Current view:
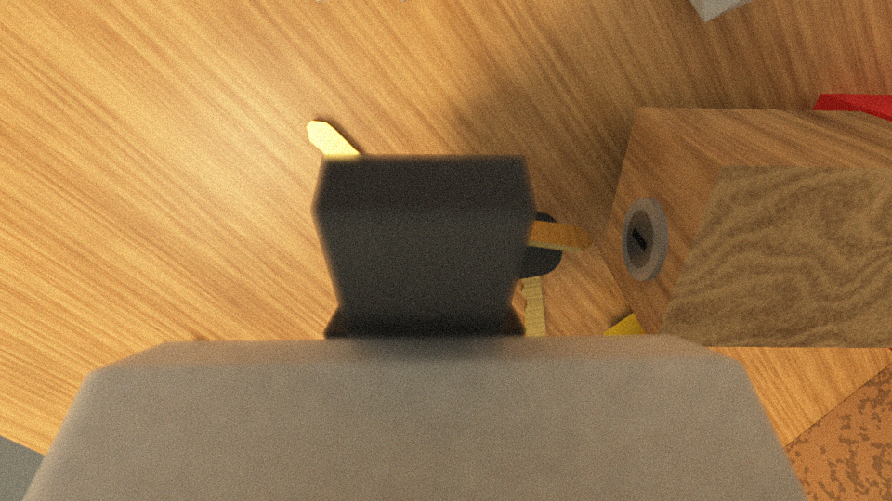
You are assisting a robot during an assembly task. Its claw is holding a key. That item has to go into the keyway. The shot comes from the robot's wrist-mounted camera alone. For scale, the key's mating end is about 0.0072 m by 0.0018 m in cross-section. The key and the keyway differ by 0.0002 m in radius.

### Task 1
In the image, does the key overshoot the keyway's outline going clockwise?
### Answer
Yes.

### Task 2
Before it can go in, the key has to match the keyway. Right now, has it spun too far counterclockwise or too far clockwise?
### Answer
clockwise

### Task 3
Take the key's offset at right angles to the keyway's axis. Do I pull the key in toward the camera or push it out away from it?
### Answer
Pull it in toward the camera, 6.5 mm.

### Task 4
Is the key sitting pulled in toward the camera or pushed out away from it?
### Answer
Pushed out away from the camera, 6.5 mm.

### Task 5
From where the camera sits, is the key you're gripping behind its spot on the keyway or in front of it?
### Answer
Behind

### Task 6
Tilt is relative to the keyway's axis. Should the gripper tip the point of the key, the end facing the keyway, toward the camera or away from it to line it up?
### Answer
Toward the camera

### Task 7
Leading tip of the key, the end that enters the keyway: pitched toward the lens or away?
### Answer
Away

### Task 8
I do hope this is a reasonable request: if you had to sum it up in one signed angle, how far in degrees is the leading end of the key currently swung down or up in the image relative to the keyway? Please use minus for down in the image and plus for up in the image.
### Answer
-7.7°
